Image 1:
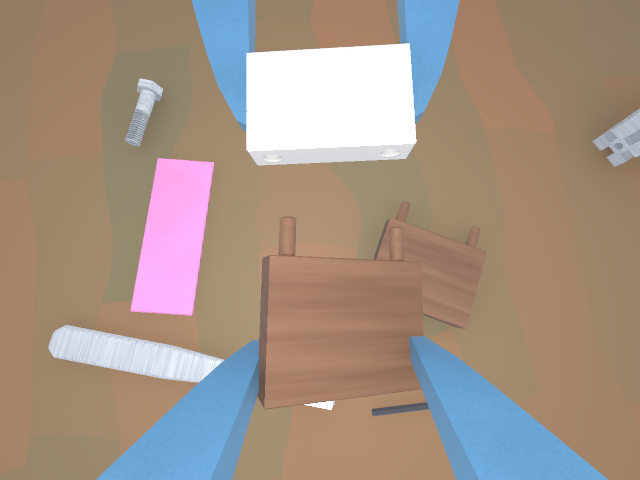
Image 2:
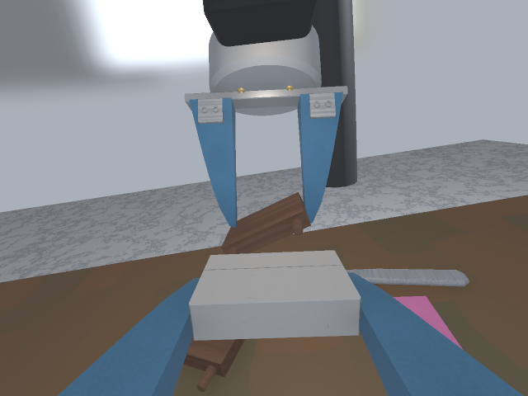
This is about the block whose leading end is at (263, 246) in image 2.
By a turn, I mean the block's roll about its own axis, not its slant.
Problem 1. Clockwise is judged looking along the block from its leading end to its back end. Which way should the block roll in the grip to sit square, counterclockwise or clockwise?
Clockwise
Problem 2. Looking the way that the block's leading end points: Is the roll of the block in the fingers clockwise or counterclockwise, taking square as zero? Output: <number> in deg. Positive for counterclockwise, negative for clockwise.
-24
